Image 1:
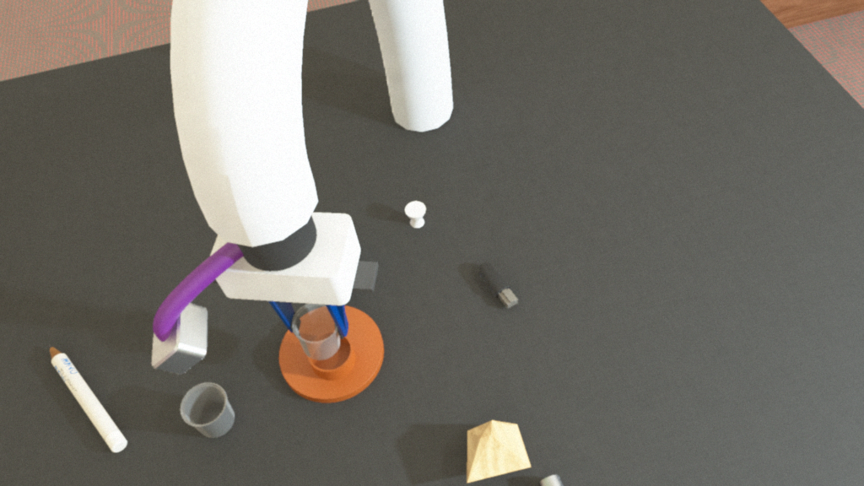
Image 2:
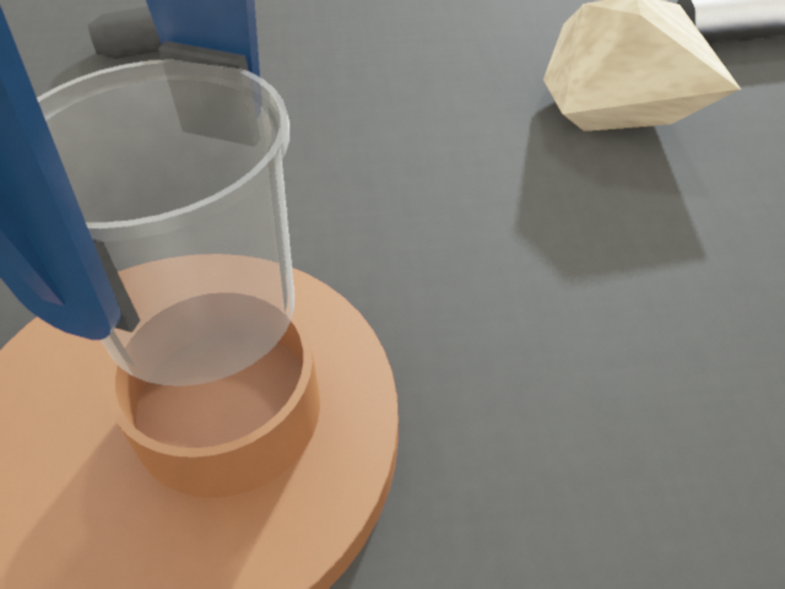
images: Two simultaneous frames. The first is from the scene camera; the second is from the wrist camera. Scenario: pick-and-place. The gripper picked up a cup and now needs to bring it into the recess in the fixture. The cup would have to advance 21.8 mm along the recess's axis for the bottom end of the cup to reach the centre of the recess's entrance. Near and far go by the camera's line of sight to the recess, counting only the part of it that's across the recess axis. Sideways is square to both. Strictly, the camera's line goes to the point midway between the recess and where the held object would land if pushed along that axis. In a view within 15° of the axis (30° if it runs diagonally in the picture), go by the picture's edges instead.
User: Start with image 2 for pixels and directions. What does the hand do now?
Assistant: Swing the cup's top 4° nearer to the camera, pivoting on its lower end. Move the cup 4.8 mm further from the camera. Then guide it straight in.
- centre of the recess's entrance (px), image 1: (330,351)
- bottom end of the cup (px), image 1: (321,343)
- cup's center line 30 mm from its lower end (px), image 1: (316,325)
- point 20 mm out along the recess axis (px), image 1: (325,340)
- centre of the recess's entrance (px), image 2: (210,363)
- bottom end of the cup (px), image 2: (200,309)
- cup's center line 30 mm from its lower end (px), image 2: (150,162)
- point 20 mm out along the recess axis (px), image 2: (186,298)
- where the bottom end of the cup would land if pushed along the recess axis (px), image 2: (224,379)
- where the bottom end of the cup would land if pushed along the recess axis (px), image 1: (326,355)
